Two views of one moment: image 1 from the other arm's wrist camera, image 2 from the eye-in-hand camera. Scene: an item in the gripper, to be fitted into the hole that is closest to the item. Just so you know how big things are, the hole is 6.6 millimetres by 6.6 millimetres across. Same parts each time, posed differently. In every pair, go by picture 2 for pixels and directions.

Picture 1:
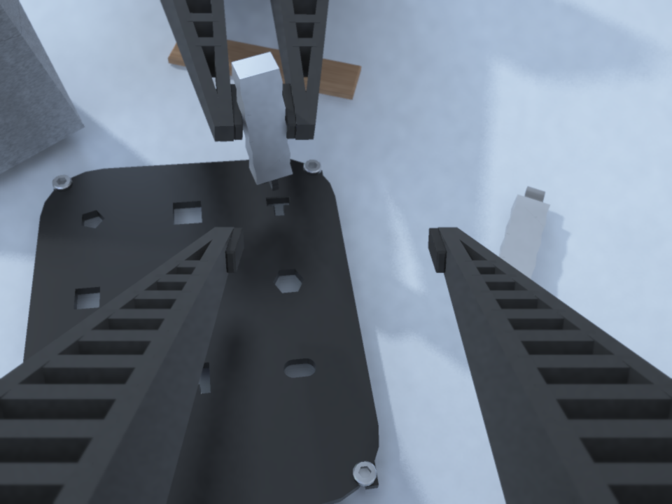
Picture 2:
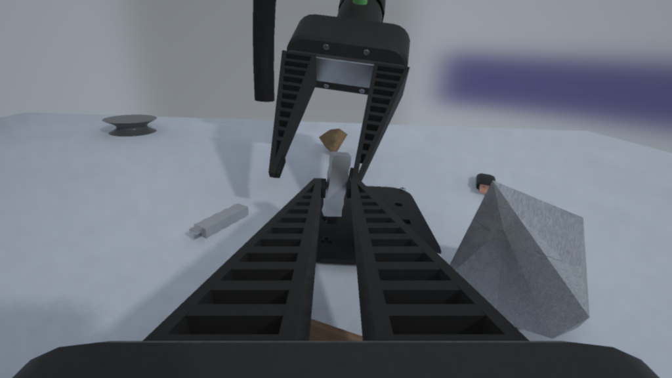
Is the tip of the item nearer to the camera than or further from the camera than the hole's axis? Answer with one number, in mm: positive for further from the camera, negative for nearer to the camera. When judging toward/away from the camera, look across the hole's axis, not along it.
+1.2
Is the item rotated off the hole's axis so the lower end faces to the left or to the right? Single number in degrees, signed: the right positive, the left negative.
-5
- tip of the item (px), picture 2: (330, 221)
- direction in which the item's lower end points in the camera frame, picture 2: [-0.14, 0.90, 0.41]

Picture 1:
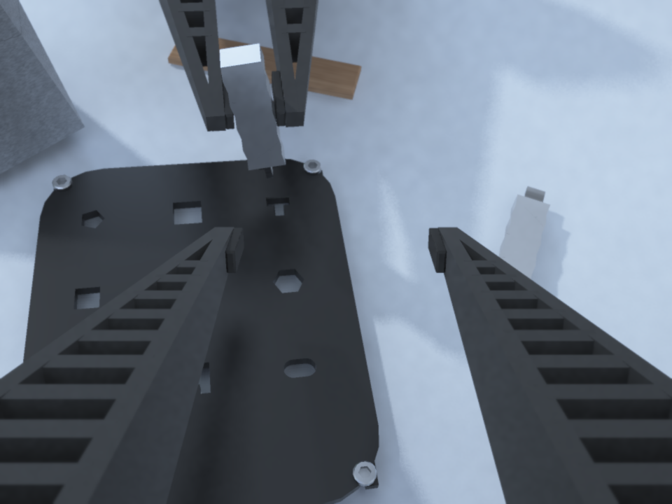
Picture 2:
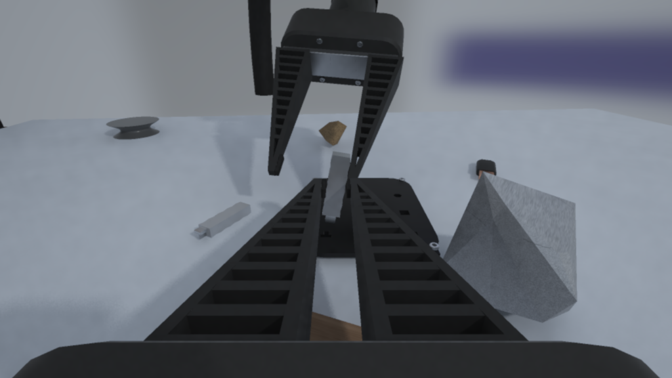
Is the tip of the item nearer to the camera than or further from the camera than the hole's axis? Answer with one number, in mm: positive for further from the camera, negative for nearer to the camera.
-3.9
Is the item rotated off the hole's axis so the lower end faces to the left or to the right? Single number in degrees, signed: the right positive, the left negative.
-9
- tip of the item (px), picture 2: (329, 220)
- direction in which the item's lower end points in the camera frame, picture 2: [-0.16, 0.89, 0.43]

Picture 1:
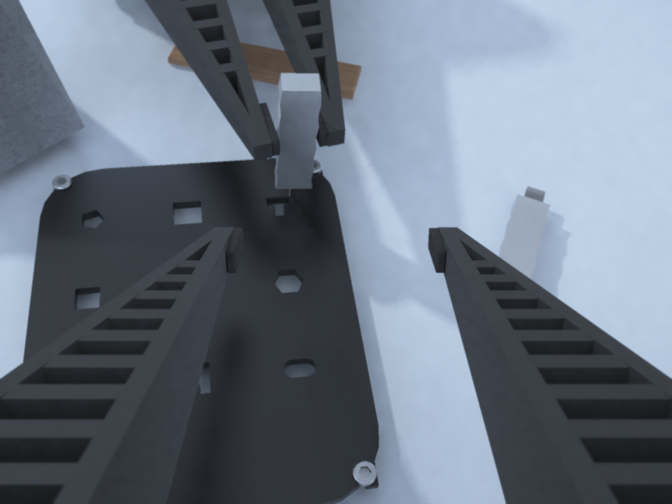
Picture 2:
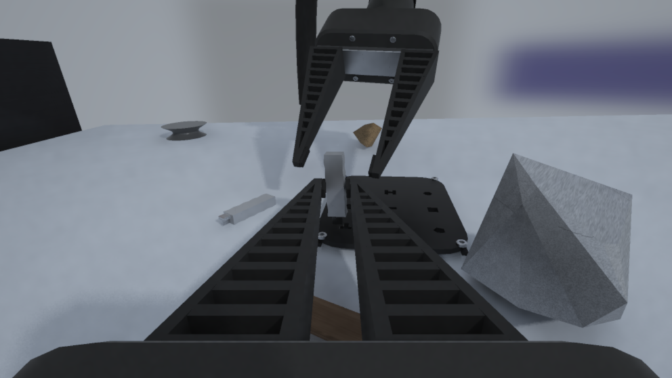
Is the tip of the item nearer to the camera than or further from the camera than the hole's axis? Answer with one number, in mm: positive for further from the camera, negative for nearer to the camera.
-1.7
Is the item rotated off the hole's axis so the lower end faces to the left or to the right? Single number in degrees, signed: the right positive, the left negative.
+2
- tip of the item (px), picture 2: (338, 222)
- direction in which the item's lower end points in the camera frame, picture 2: [0.06, 0.92, 0.38]

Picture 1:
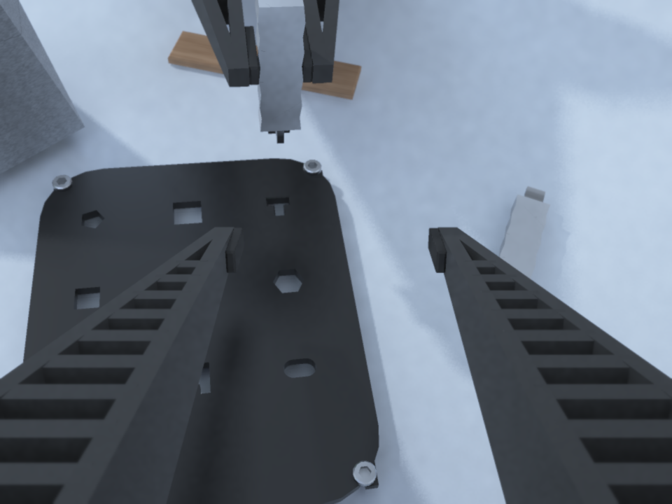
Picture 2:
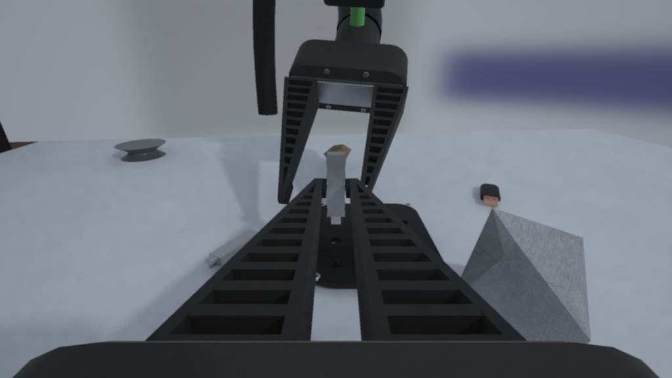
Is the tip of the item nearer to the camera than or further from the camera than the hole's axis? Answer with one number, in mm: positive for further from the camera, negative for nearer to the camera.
0.0
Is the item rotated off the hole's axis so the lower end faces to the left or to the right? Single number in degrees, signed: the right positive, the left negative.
0
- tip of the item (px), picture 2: (335, 222)
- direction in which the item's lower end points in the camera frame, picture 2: [0.00, 0.92, 0.39]

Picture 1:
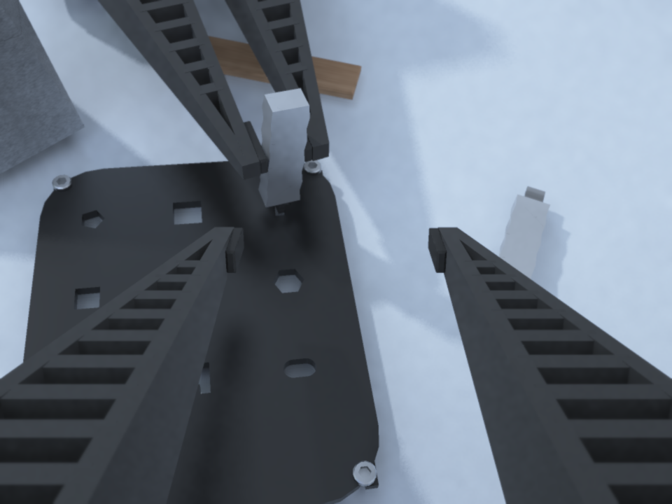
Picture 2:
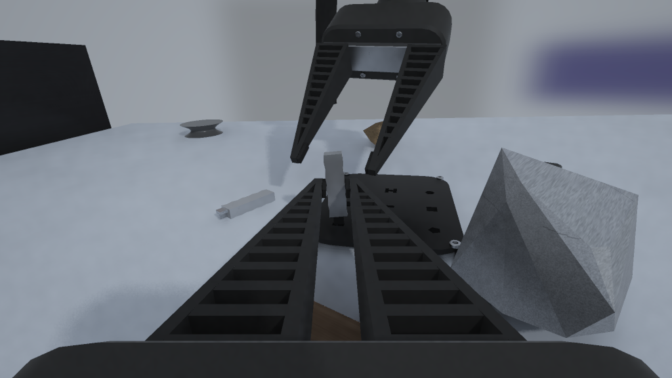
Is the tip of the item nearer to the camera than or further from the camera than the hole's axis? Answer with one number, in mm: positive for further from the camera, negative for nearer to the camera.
+0.2
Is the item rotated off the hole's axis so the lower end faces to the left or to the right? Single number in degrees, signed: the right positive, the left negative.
+3
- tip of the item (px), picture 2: (339, 222)
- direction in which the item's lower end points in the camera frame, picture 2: [0.09, 0.93, 0.37]
